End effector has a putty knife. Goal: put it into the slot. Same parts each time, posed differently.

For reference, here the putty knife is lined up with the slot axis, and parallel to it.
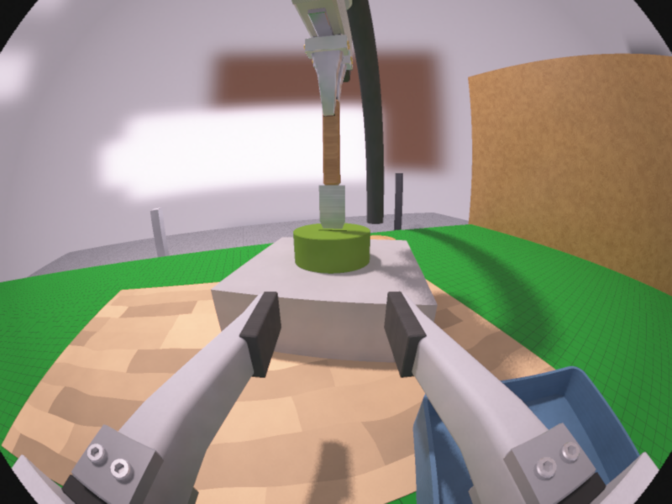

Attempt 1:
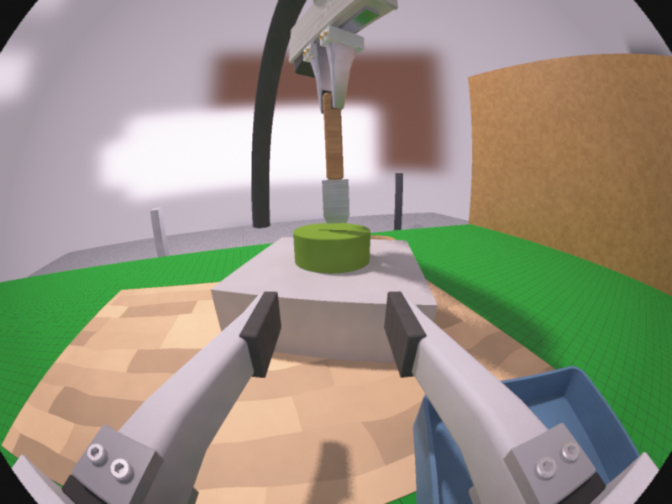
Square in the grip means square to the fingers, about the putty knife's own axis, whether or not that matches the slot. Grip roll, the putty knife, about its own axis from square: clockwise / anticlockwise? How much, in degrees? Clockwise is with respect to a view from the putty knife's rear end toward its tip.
26° clockwise
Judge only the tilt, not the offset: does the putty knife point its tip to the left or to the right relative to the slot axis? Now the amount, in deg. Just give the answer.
2° right
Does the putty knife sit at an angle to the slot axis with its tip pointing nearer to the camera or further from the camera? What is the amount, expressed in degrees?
2° further
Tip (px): [336, 223]
